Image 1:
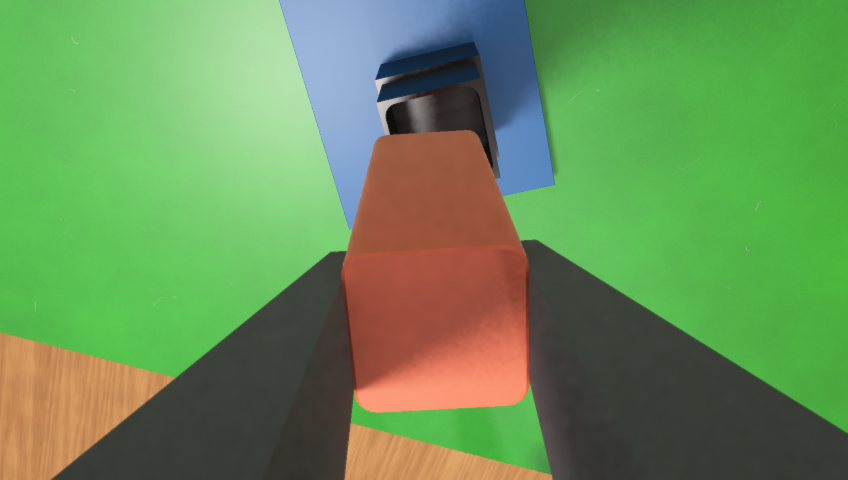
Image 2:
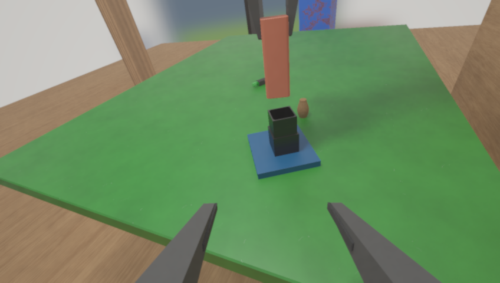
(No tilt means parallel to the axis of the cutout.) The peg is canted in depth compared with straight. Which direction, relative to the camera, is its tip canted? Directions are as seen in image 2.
Toward the camera

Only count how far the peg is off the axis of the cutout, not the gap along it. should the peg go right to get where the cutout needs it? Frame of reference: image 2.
yes

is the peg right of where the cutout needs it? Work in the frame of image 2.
no

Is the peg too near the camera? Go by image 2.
Yes

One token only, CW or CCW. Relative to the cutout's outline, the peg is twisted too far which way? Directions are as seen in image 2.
CW

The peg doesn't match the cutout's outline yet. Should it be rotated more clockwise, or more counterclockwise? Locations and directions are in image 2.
It should be rotated more counterclockwise.
